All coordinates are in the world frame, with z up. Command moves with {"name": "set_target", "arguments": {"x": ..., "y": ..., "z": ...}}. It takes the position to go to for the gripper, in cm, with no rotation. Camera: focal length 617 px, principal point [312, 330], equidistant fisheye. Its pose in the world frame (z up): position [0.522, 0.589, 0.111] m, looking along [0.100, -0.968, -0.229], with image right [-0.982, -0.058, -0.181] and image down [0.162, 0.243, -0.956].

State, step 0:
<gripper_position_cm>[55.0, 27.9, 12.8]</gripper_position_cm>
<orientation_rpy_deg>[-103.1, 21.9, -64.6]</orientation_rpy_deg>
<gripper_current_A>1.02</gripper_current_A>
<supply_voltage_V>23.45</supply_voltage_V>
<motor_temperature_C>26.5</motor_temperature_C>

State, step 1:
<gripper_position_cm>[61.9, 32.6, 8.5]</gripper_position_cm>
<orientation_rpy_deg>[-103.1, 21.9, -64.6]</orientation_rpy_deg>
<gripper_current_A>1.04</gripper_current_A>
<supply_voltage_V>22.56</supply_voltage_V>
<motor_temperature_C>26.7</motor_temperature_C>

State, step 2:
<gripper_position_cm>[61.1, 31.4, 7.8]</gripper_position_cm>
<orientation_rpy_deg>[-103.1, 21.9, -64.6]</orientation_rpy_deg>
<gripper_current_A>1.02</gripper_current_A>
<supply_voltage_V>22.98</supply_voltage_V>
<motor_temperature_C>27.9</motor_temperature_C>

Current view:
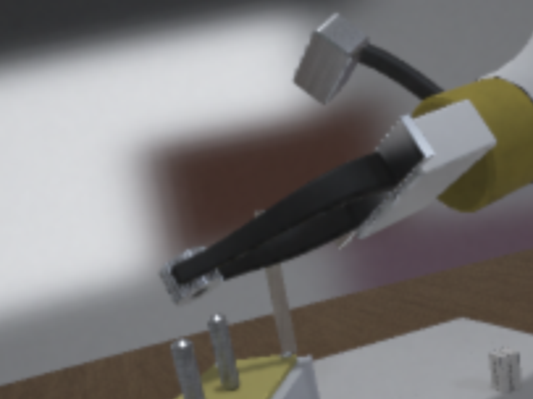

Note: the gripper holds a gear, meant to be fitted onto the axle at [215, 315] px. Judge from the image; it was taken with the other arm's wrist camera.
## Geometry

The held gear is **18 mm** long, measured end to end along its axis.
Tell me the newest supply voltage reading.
22.98 V
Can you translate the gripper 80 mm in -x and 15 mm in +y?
{"name": "set_target", "arguments": {"x": 53.1, "y": 32.9, "z": 7.8}}
